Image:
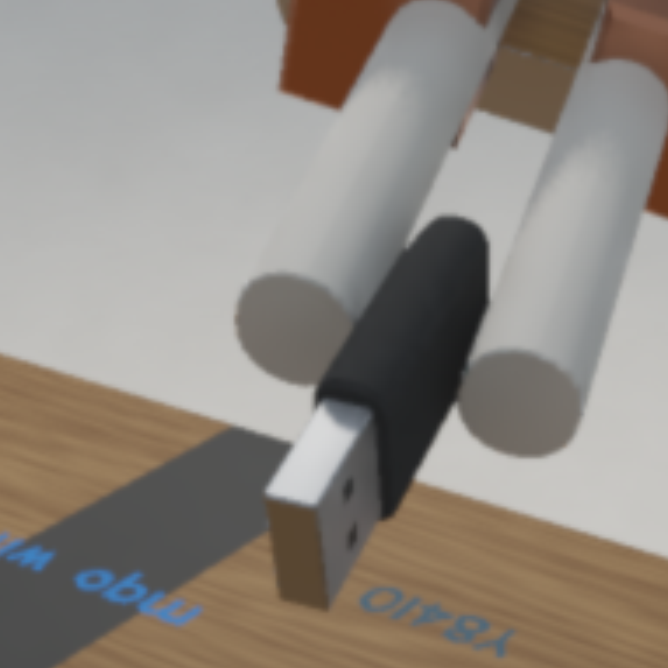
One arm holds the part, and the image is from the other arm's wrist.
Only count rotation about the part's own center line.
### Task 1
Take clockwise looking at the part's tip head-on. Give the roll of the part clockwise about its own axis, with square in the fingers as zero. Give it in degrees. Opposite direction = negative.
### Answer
-13
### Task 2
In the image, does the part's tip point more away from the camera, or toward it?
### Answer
toward
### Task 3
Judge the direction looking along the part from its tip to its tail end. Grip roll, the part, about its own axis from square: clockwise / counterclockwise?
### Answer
counterclockwise
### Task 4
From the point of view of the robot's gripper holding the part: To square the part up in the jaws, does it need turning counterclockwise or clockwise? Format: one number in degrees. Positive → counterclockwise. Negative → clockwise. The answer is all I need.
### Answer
13
